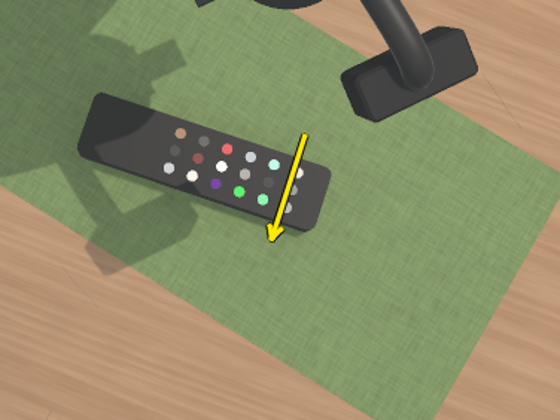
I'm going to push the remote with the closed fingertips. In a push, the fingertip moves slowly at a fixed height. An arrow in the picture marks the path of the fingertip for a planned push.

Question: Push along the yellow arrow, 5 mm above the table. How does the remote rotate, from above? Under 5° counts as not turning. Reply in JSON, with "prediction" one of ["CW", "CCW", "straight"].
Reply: {"prediction": "CW"}
